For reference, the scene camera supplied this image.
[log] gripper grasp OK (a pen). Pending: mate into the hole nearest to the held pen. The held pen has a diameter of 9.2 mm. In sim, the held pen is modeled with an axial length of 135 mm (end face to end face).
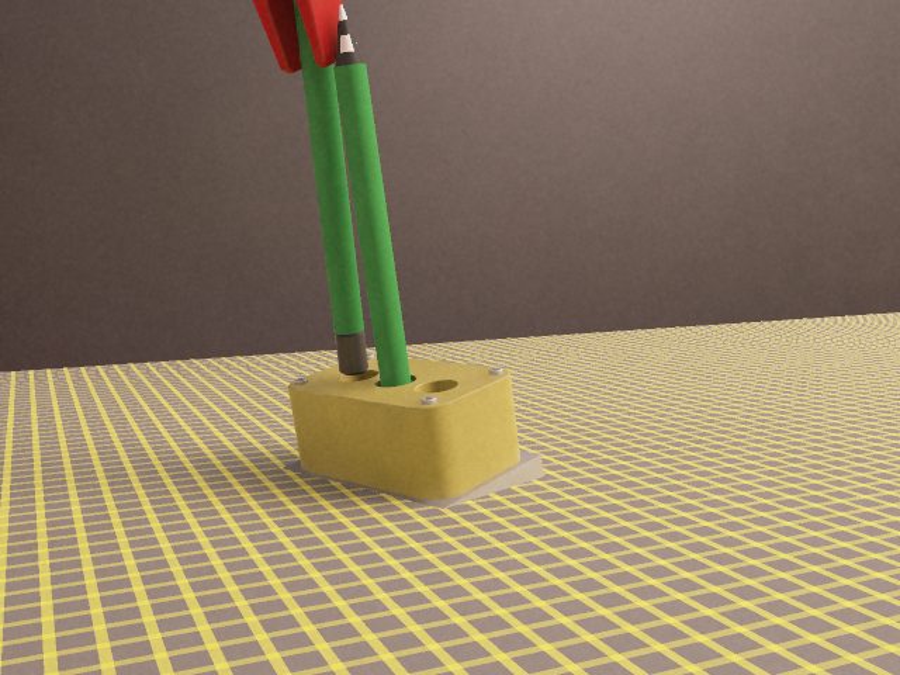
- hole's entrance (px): (358, 375)
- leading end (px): (354, 372)
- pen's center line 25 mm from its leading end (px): (344, 294)
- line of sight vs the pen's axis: 74.3°
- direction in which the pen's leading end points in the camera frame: [0.09, 0.96, 0.25]
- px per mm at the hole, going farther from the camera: 0.8
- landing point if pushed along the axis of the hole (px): (355, 377)
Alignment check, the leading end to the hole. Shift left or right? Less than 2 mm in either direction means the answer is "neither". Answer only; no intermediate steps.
neither
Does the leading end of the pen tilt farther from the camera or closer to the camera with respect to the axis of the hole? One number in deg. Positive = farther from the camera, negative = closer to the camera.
1.5
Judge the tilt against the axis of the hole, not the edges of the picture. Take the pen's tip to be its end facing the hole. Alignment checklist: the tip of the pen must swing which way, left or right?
right
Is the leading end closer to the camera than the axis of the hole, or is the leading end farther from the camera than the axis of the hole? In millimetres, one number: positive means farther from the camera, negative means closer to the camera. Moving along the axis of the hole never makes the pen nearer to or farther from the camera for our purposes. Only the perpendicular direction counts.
-1.5
